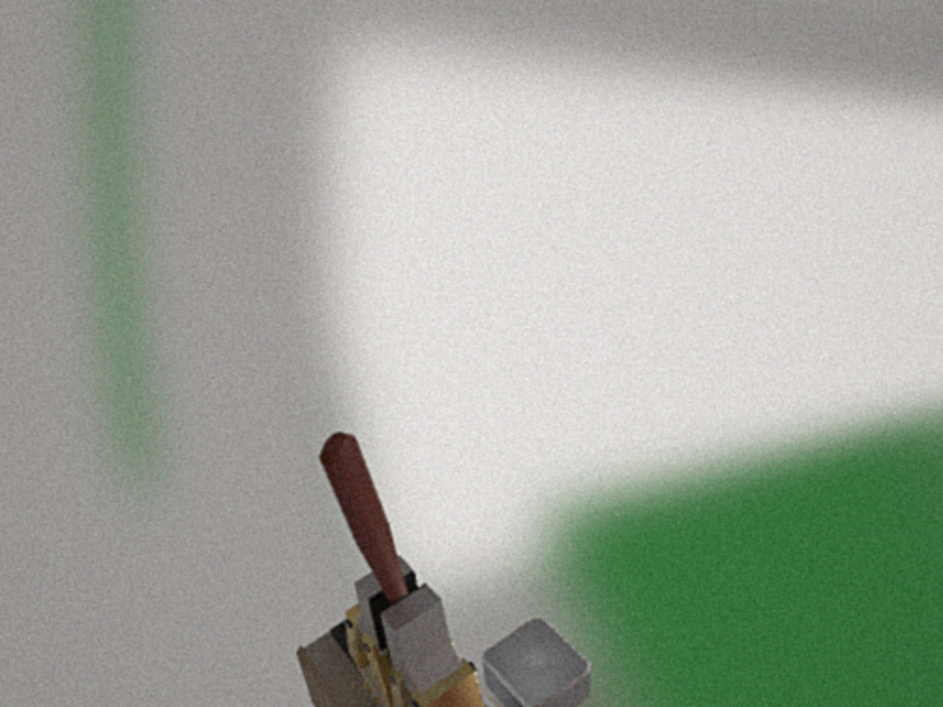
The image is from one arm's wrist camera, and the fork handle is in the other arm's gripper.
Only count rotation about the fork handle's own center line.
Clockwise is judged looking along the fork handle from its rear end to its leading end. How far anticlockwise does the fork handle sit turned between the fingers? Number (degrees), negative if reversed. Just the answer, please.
-17
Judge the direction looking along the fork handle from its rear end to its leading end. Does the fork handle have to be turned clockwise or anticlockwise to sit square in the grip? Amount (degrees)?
Anticlockwise, 17°
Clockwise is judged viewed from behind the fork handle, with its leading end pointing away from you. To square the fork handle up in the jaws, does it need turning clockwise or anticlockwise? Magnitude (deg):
Anticlockwise, 17°
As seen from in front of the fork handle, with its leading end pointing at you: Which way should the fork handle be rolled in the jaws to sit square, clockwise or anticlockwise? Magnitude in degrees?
Clockwise, 17°
